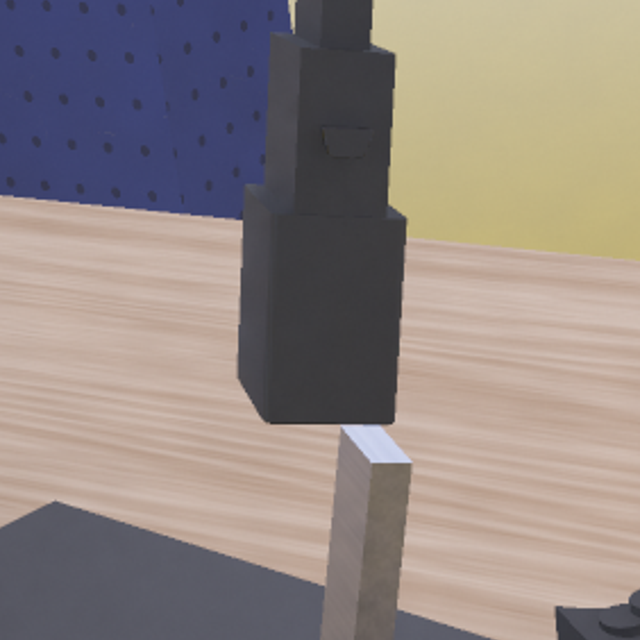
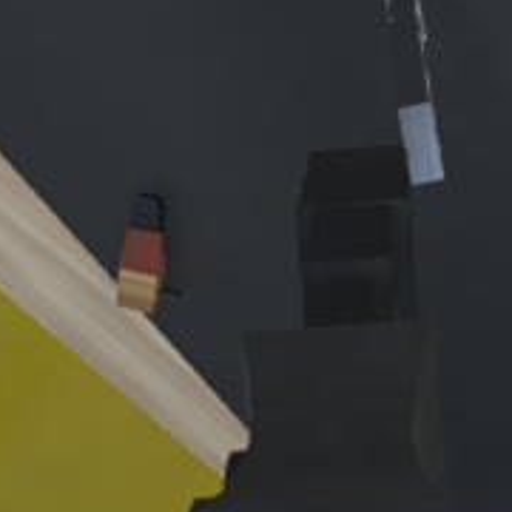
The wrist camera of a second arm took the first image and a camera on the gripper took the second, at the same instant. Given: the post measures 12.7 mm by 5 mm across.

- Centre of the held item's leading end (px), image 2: (363, 220)
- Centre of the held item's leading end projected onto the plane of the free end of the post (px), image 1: (307, 465)
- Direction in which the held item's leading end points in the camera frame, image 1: [-0.08, 0.96, 0.27]
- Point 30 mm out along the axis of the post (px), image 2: (432, 236)
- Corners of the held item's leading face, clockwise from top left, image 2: (308, 150), (407, 143), (417, 288), (319, 296)
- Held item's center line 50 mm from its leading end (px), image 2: (349, 394)

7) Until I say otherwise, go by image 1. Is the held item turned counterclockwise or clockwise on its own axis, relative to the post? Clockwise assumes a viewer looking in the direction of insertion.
Clockwise
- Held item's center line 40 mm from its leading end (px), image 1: (331, 43)
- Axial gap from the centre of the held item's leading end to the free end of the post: 7.9 mm

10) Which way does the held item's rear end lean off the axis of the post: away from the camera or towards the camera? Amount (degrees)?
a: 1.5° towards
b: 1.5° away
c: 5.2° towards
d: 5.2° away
d

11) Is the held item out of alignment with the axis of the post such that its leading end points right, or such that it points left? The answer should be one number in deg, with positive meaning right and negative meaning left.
2.3

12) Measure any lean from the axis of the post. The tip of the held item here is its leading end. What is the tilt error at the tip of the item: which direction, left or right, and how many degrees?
Right, 2.3°
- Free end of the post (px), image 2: (421, 144)
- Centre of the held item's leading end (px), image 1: (313, 400)

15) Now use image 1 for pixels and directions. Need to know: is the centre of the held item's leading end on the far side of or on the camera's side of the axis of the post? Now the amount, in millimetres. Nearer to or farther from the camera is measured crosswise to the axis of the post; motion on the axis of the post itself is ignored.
Camera's side, 9.7 mm
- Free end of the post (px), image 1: (375, 444)
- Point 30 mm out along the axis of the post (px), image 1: (400, 199)
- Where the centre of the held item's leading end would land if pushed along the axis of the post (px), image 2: (363, 196)
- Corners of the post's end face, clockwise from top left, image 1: (340, 426), (379, 425), (412, 462), (372, 463)

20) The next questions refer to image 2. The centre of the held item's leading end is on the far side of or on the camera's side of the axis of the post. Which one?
Far side
